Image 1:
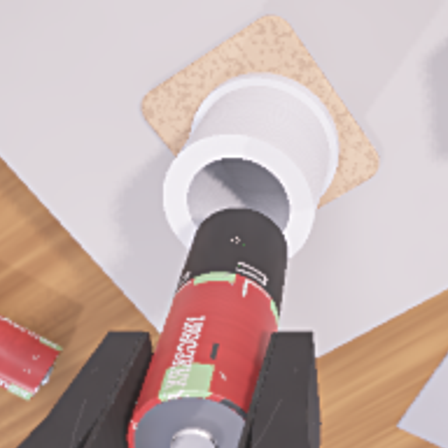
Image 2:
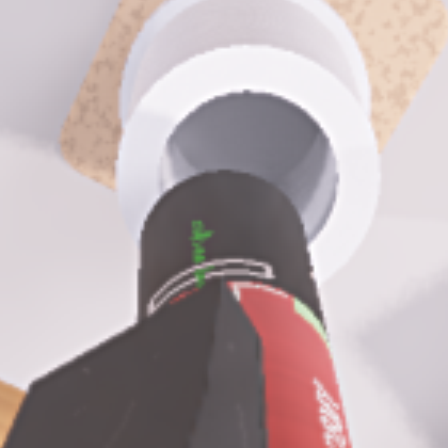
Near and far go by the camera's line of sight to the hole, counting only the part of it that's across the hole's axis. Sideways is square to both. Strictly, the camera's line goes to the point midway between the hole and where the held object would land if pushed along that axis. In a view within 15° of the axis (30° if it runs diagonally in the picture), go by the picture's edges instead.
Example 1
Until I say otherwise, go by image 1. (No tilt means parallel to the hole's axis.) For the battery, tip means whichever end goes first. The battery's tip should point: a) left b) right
b

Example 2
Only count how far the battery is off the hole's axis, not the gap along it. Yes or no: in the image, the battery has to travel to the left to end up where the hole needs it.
Yes

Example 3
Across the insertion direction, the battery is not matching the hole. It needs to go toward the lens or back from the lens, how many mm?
Toward the lens, 3.6 mm.
